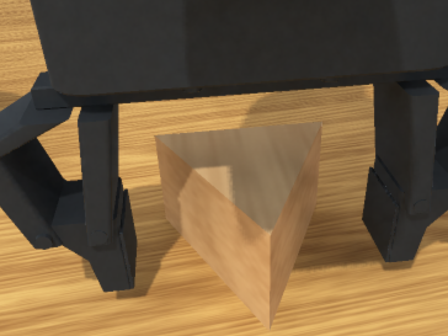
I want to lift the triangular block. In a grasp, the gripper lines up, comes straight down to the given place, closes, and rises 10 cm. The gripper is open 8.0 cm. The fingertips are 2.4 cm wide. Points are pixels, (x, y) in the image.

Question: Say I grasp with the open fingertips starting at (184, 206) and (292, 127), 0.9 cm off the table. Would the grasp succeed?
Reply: No
